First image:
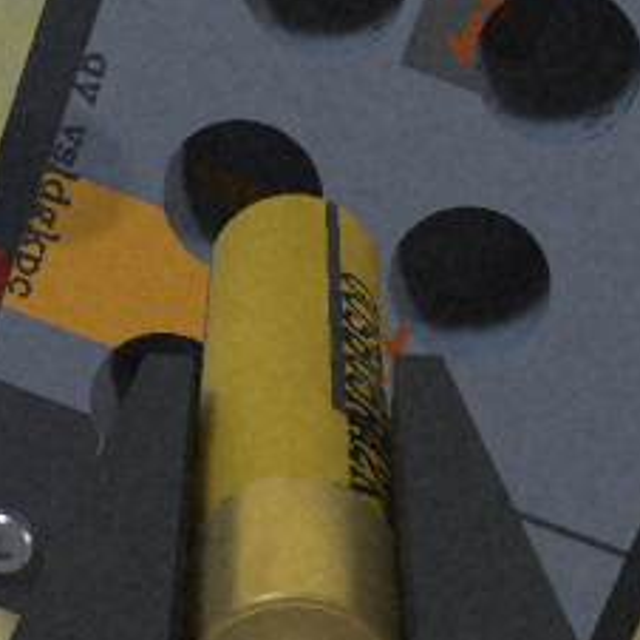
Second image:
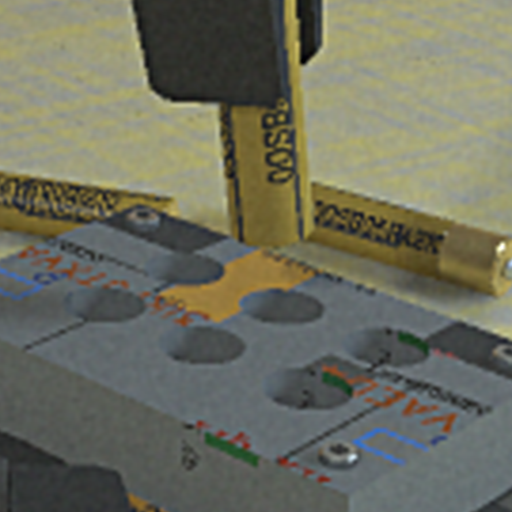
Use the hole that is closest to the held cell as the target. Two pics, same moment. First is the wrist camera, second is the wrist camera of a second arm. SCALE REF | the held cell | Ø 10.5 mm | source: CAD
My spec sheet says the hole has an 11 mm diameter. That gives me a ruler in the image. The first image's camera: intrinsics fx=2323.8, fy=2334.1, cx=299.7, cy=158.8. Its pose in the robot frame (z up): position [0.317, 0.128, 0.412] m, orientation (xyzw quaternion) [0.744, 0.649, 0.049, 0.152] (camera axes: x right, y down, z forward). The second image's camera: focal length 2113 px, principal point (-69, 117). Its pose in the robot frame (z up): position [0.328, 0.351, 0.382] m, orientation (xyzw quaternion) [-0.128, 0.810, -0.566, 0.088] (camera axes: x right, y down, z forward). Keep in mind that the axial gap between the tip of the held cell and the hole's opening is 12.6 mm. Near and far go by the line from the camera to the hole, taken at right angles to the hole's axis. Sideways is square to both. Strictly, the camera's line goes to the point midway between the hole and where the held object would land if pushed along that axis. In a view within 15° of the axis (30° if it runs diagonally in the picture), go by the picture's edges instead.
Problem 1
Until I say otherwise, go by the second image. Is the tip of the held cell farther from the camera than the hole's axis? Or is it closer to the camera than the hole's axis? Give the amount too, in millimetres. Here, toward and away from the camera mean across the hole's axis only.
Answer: 5 mm closer

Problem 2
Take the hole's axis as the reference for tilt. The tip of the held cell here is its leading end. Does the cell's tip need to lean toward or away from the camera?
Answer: It needs to lean toward the camera.

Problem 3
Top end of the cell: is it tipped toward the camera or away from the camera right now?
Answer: toward

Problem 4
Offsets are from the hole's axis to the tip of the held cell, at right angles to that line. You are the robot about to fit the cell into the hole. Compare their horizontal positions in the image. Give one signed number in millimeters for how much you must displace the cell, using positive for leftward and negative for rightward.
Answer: -2 mm

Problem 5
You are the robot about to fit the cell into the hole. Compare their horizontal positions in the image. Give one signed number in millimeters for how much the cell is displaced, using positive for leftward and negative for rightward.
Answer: +2 mm

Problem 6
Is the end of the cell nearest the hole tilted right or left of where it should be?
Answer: right
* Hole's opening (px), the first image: (242, 198)
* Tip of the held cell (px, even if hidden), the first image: (294, 269)
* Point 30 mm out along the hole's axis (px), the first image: (162, 364)
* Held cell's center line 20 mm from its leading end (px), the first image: (293, 429)
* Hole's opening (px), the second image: (281, 306)
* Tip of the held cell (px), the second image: (272, 230)
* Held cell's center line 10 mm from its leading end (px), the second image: (265, 159)
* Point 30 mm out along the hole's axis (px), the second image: (295, 89)
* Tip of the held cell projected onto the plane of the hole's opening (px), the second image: (266, 321)
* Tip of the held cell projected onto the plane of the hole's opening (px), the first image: (317, 206)
